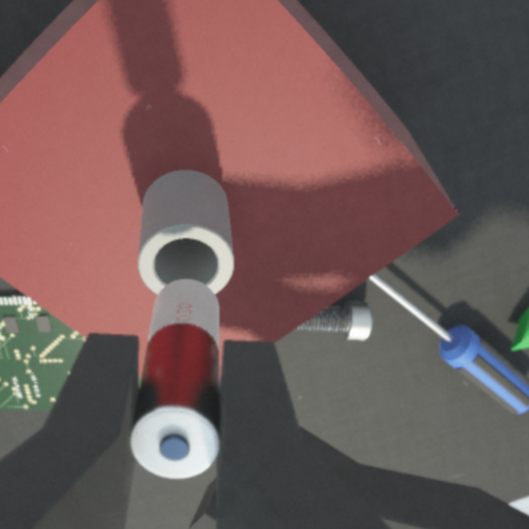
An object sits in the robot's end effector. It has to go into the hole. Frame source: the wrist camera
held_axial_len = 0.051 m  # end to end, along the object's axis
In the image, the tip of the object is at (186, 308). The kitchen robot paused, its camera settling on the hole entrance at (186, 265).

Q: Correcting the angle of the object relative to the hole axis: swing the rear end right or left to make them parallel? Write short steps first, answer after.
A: Tip at (186, 308)
50 mm back along its center line: (174, 445)
If it were straight, that would be at (189, 495)
The difference has a component of 13.4 px left
At about 6.1 px/mm, that's 13.4 / 6.1 = 2.2 mm
Its rear end leans asin(2.2 / 50) = 3° that way, so its tip points right
Final answer: Right
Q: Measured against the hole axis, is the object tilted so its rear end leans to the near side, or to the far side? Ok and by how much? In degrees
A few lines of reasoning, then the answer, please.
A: If it were straight, the object would be seen about 40° from end-on
It's seen about 26° from end-on
Its rear end leans 40 - 26 = 14° to the near side, so its tip points to the far side
Final answer: 14 degrees to the near side
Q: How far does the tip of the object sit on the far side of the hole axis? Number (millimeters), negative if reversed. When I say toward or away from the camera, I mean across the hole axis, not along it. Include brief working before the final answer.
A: Tip at (186, 308), hole at (186, 265)
Gap along the axis ≈ 16.1 mm
Pushed straight in, it lands at (186, 264)
Its miss has a component of 0.7 px to the near side
Scale that way ≈ 3.38 px/mm
Offset = 0.7 / 3.38 = 0.2 mm
Final answer: -0.2
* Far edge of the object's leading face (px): (186, 336)
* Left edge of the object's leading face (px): (154, 307)
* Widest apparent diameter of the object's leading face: 65 px
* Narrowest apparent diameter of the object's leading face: 58 px
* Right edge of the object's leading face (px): (218, 308)
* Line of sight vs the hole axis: 36 degrees
